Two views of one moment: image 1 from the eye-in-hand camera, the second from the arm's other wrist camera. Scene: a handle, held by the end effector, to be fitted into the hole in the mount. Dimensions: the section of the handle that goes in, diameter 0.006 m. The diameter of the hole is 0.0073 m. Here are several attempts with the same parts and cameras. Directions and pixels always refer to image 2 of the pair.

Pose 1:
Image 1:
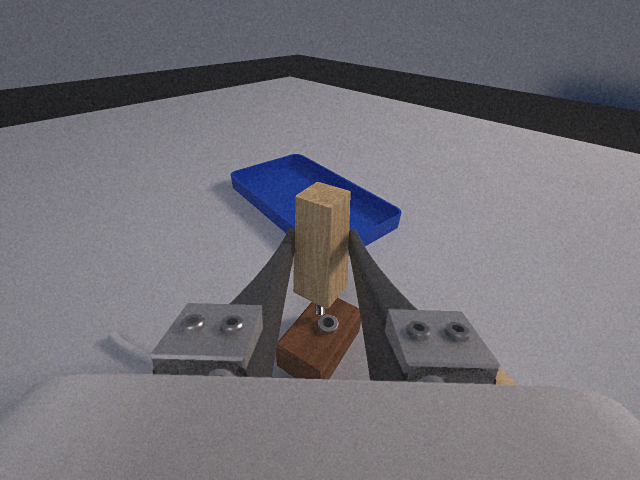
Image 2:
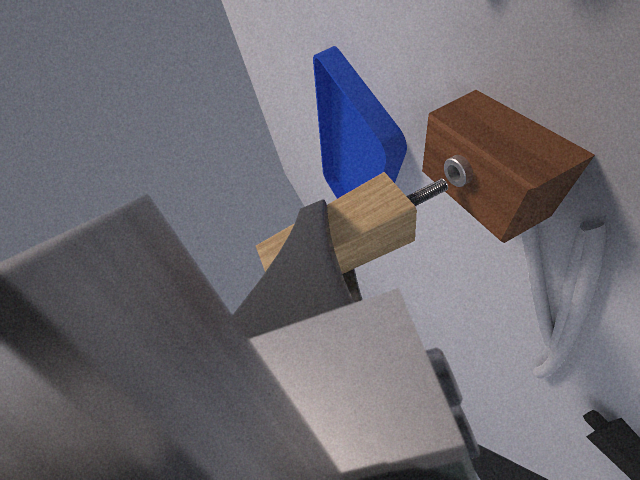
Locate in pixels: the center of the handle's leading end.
(444, 184)
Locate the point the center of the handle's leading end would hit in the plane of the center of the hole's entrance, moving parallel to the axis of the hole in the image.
(446, 183)
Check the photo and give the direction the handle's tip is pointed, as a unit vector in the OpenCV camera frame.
[0.89, -0.46, 0.05]

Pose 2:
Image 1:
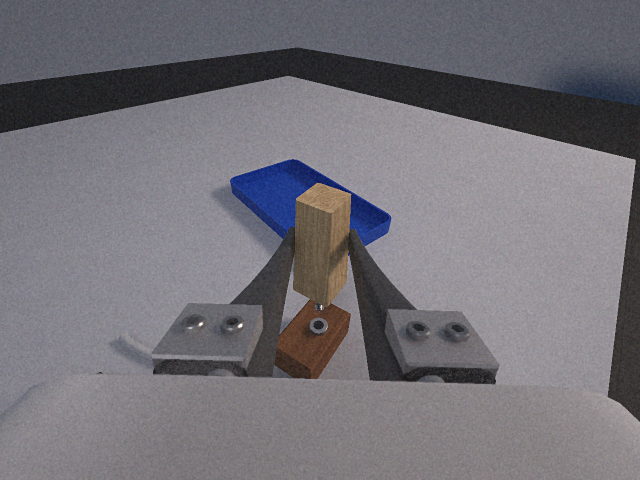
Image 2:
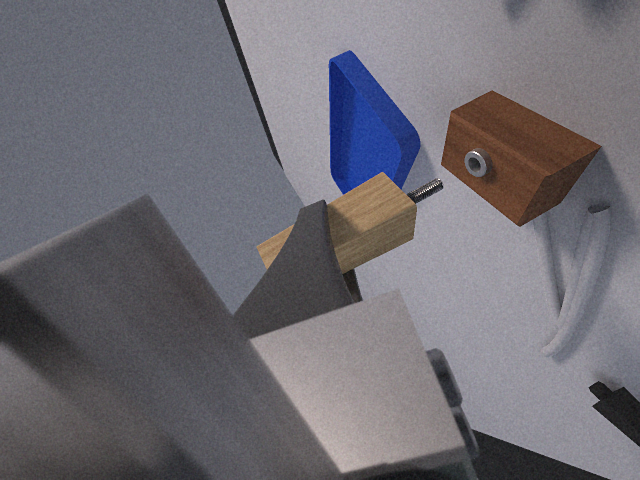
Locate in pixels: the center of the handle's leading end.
(439, 183)
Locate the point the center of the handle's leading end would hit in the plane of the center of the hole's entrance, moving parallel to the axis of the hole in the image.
(474, 164)
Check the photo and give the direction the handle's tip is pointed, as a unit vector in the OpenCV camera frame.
[0.87, -0.47, 0.12]

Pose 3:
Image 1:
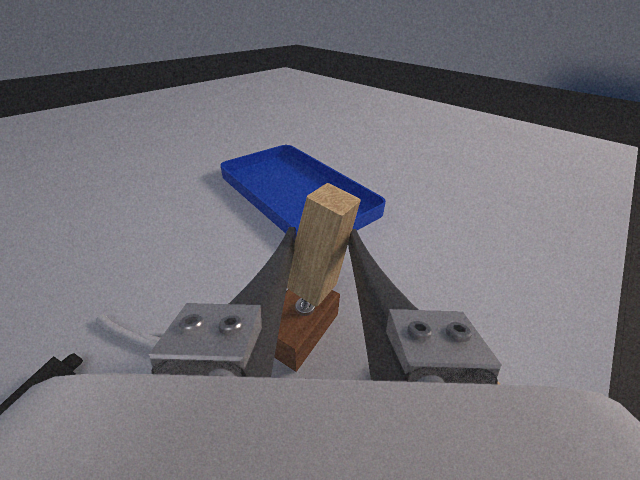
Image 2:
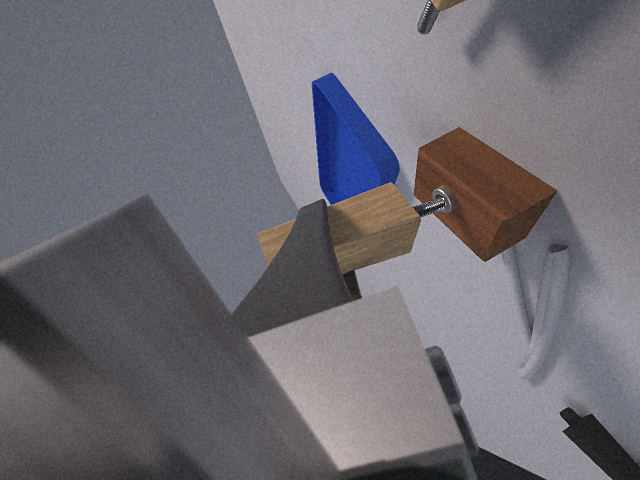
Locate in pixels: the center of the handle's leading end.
(442, 203)
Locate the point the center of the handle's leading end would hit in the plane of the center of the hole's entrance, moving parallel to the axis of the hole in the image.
(443, 202)
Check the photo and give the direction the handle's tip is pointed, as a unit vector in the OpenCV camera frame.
[0.93, -0.32, 0.19]

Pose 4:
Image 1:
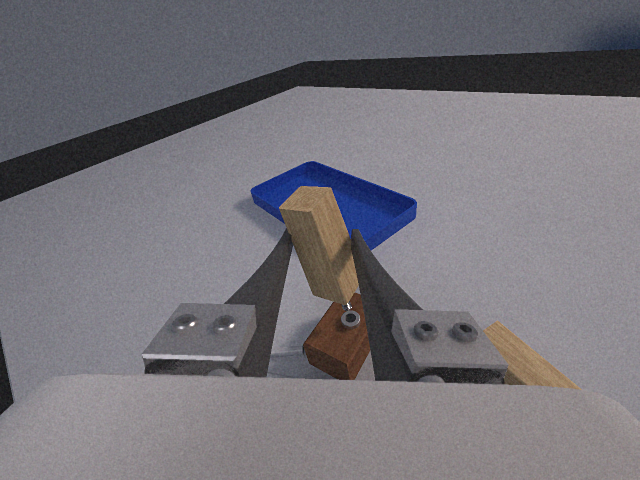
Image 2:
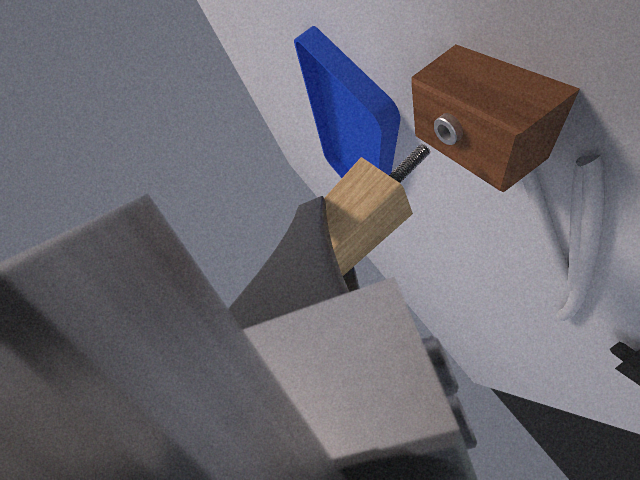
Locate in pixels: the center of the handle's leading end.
(425, 148)
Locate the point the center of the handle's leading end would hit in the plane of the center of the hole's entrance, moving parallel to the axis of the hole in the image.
(443, 134)
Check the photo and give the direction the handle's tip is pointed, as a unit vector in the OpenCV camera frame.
[0.71, -0.70, -0.03]
